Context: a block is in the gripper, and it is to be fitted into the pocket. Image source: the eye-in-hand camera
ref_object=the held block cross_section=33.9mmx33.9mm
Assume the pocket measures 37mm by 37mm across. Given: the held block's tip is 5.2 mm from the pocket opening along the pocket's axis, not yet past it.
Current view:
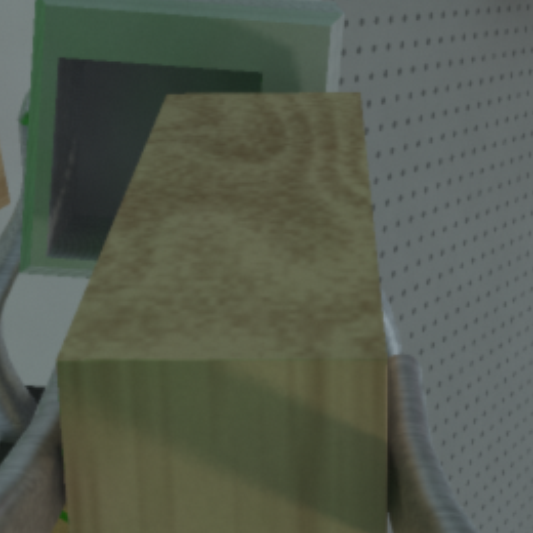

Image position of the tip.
(265, 183)
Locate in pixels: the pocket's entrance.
(153, 165)
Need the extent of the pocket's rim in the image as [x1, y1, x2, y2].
[46, 57, 262, 271]
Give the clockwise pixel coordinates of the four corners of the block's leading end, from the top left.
(167, 93), (360, 92), (361, 270), (175, 270)
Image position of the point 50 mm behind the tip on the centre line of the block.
(248, 322)
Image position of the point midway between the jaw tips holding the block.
(240, 378)
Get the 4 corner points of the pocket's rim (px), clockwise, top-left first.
(58, 57), (262, 72), (247, 271), (46, 257)
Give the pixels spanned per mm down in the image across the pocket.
5.4
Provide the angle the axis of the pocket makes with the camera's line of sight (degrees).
13 deg
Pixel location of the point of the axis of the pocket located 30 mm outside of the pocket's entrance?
(134, 205)
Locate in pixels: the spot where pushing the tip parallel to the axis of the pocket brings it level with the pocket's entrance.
(265, 177)
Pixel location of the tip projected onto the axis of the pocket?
(150, 171)
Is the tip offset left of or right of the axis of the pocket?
right
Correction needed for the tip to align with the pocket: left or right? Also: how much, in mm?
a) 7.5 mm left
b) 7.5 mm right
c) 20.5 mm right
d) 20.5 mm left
d
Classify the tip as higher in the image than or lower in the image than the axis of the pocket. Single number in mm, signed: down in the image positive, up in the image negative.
+2.2
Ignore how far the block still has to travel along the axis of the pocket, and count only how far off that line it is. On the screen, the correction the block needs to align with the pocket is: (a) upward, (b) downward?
(a) upward
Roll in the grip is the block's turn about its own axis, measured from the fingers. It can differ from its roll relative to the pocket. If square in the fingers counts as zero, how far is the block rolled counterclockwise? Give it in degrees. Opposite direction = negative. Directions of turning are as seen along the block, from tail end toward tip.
+3
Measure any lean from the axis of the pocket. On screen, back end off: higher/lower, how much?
Lower, 9°
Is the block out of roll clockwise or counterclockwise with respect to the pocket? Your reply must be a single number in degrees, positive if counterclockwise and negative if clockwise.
+5
